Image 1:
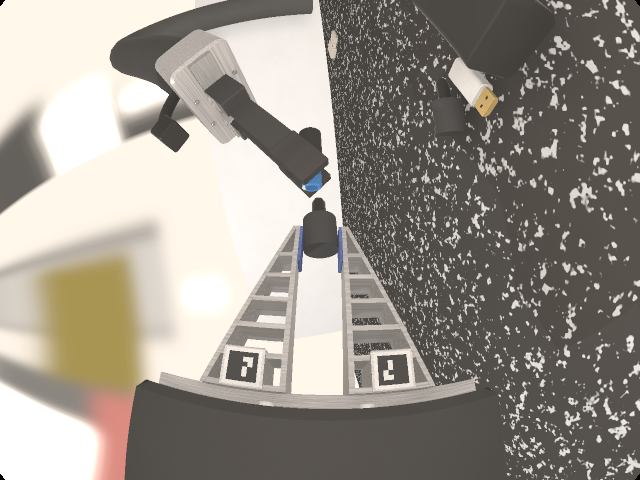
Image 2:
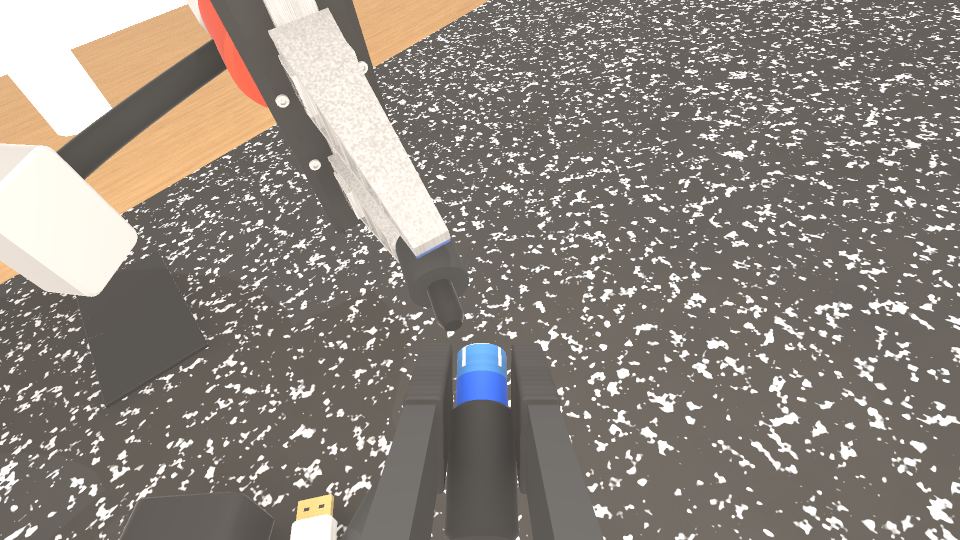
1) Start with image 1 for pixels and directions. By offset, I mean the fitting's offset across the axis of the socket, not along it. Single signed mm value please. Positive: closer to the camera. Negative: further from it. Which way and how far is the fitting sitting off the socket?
8.8
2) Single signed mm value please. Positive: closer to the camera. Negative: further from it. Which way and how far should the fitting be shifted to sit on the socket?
-8.8
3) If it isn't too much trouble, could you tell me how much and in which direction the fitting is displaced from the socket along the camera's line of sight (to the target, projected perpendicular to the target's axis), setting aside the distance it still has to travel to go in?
8.8 mm toward the camera
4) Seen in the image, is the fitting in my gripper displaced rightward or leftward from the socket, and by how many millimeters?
Rightward, 3.7 mm
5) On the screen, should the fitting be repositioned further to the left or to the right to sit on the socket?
It should be repositioned further to the left.
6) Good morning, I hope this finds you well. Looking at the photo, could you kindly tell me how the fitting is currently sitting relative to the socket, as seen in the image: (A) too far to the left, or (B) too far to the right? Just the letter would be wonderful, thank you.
B
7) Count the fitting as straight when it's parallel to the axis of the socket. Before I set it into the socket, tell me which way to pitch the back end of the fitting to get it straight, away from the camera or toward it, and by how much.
Away from the camera by 19°
